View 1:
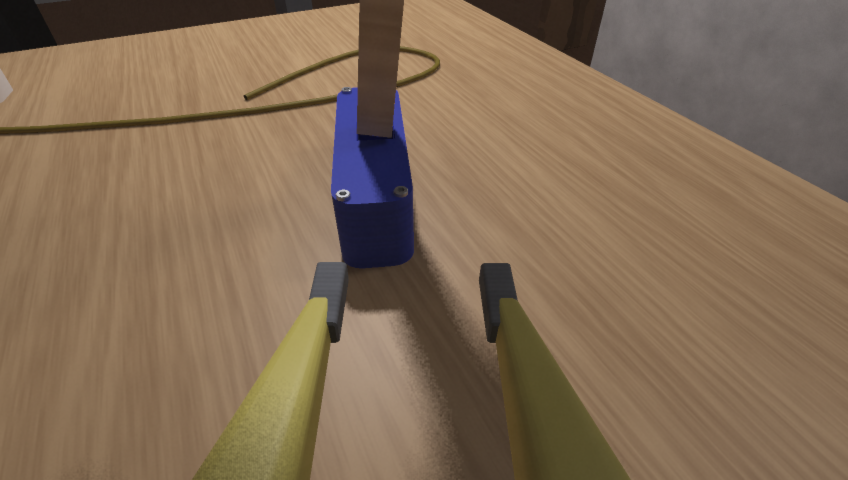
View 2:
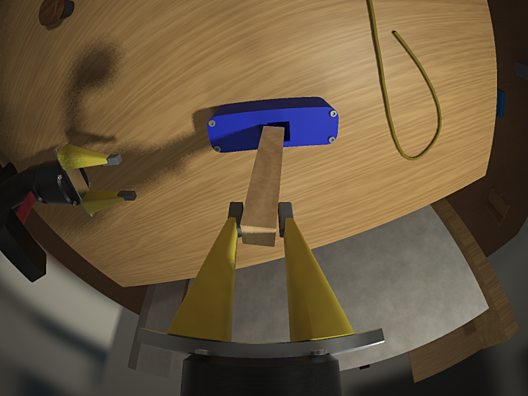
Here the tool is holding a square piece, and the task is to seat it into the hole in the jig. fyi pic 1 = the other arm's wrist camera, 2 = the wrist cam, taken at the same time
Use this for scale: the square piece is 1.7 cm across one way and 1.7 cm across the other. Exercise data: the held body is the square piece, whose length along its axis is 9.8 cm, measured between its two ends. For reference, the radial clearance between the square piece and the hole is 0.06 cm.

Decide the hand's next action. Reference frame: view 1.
Tilt the square piece's rear end 7 degrees left and 7 degrees away from the camera, pivoting on its tip. Roll it 6 degrees counterclockwise, as seen from its rear end. Shift the square piece 4.7 mm away from the camera. Then guide it straight in.
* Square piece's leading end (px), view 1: (375, 126)
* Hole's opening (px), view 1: (375, 130)
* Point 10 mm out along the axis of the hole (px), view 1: (373, 112)
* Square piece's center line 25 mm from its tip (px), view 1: (378, 80)
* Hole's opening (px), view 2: (278, 132)
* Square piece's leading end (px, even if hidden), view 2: (273, 135)
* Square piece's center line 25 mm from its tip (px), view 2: (271, 152)
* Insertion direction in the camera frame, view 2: [-0.01, -0.62, 0.78]
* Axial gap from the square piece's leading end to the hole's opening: 4.7 mm
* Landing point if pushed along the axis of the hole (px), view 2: (273, 133)
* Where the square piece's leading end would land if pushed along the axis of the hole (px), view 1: (376, 134)
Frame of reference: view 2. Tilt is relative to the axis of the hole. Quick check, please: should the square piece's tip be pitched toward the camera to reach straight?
No
